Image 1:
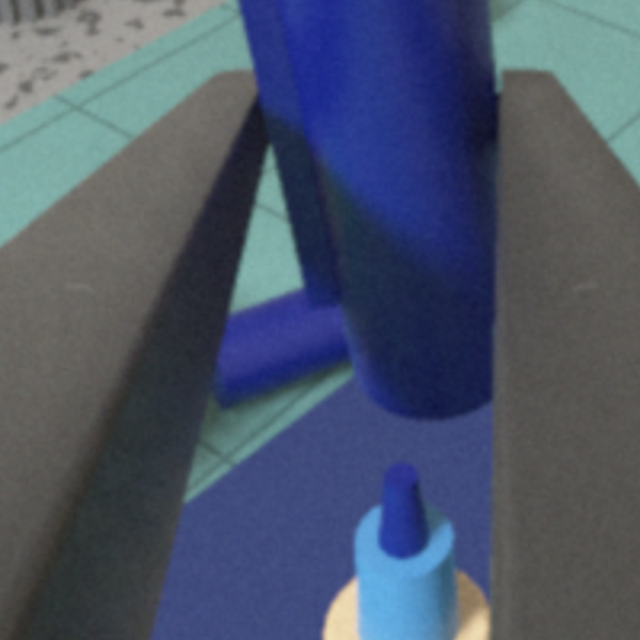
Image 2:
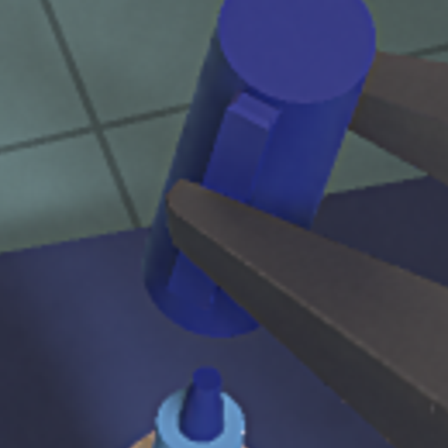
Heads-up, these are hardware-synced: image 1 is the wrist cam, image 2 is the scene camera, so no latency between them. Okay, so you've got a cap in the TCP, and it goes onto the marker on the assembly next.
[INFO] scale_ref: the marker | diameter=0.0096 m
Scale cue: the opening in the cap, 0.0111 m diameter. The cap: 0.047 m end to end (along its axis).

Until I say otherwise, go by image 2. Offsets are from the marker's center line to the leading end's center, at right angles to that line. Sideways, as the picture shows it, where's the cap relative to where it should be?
Too far left

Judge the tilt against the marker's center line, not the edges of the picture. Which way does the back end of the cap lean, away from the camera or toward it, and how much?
Toward the camera, 7.0 degrees.

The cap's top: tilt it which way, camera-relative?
Away from the camera.

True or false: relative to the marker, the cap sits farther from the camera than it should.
True

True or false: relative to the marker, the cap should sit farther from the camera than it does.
False

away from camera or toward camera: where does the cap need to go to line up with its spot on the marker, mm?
toward camera, 4.2 mm

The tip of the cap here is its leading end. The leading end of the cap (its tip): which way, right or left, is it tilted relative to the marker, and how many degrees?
Left, 5.3°

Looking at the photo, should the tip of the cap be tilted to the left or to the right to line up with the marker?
To the right.
